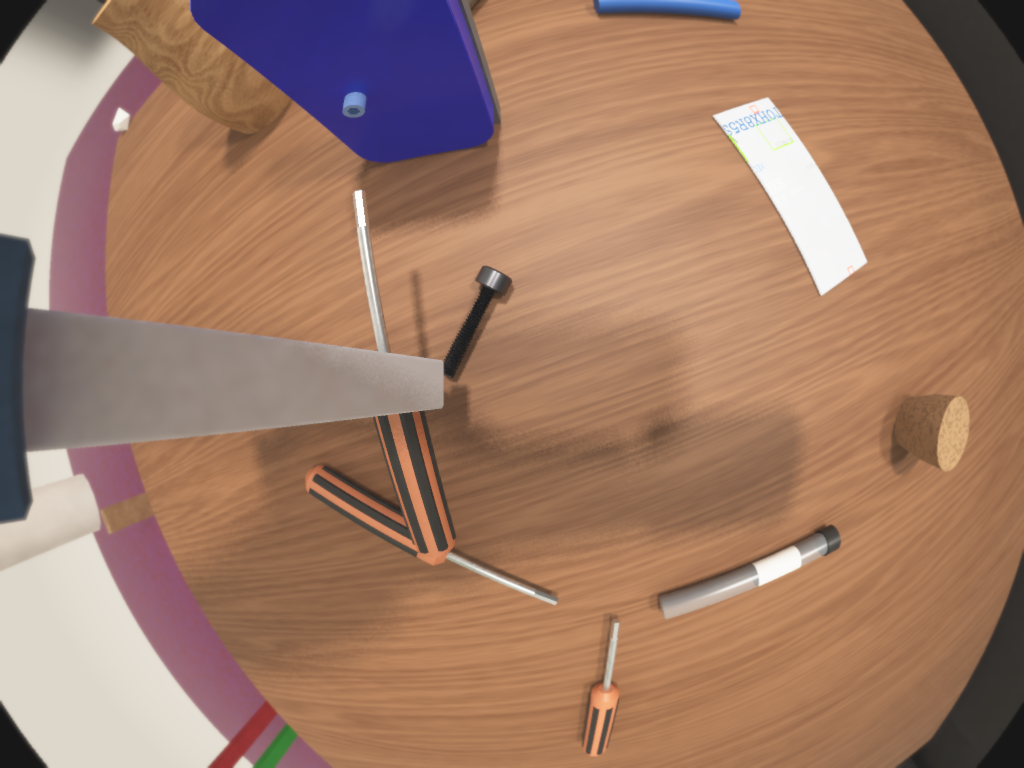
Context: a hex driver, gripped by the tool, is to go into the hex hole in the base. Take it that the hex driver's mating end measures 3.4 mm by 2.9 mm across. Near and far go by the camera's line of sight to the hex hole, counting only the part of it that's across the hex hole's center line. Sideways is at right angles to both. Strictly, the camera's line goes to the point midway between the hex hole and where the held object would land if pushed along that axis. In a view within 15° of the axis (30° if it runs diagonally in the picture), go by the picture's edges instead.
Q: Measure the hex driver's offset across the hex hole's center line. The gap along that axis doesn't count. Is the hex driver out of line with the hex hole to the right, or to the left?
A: right

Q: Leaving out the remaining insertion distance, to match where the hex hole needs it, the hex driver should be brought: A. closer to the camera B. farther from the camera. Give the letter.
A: B

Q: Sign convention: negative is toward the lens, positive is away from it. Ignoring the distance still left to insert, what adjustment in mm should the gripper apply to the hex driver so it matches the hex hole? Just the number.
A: 3.3

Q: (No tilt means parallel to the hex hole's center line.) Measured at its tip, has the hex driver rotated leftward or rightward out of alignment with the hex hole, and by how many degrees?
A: Leftward, 10°

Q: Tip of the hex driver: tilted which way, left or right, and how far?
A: 10° to the left

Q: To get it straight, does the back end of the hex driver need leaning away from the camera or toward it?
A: Toward the camera
